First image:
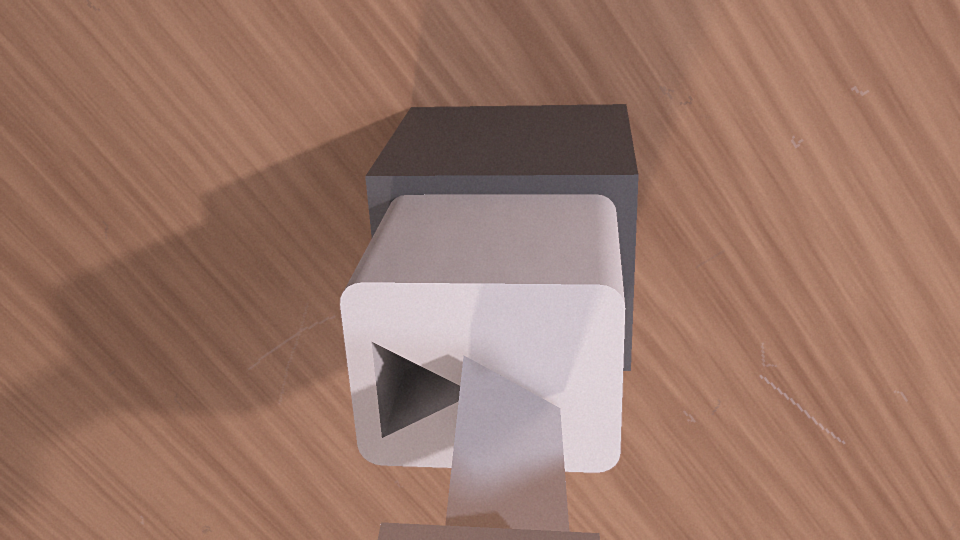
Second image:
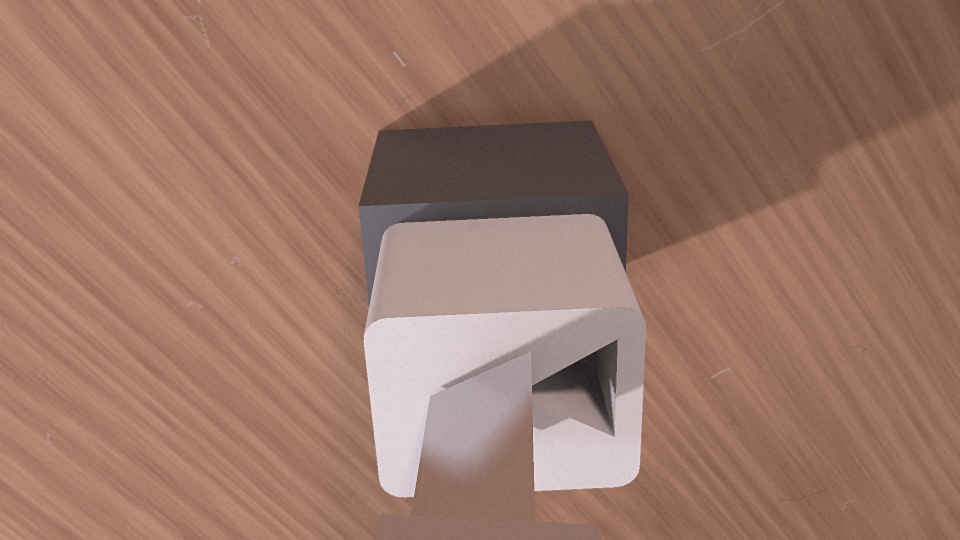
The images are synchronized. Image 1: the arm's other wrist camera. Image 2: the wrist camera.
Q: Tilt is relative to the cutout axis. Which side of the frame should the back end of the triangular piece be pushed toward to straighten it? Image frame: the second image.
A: Right
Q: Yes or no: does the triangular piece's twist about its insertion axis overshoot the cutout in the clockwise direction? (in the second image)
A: Yes
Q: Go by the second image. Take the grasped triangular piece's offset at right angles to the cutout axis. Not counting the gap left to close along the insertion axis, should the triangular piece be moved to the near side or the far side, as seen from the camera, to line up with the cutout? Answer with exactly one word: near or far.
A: far
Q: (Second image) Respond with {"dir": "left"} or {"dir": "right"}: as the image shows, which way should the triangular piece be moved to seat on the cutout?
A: {"dir": "right"}
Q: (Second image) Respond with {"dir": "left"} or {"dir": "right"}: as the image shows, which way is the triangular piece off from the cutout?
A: {"dir": "left"}
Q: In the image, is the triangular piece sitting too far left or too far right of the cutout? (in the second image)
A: Left
